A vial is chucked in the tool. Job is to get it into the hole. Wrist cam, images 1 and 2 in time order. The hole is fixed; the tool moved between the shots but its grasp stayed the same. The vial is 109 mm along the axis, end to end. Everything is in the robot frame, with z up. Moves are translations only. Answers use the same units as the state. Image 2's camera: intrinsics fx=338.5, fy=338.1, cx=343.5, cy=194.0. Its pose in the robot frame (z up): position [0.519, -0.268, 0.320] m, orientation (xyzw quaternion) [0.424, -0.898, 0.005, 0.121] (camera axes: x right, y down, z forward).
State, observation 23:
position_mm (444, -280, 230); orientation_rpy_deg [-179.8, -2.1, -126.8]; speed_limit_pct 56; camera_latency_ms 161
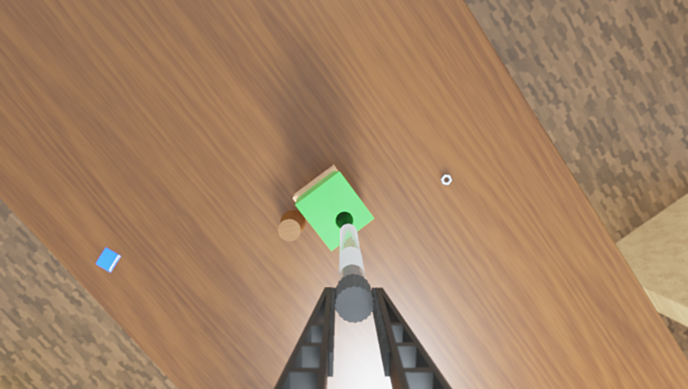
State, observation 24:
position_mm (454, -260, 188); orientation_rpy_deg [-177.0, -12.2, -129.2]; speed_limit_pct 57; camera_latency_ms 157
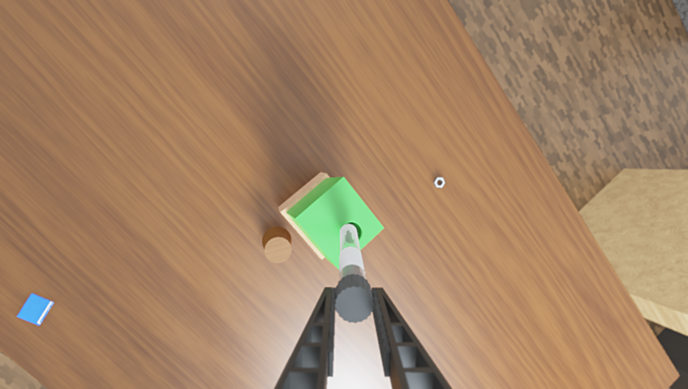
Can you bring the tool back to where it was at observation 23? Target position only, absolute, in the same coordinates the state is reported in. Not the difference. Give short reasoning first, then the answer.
Now at (454, -260, 188)
Move by (-10, -20, 42)
x: 454 - 10 = 444
y: -260 - 20 = -280
z: 188 + 42 = 230
Answer: (444, -280, 230)
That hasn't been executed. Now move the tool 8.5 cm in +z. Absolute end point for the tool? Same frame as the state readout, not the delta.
(454, -260, 273)
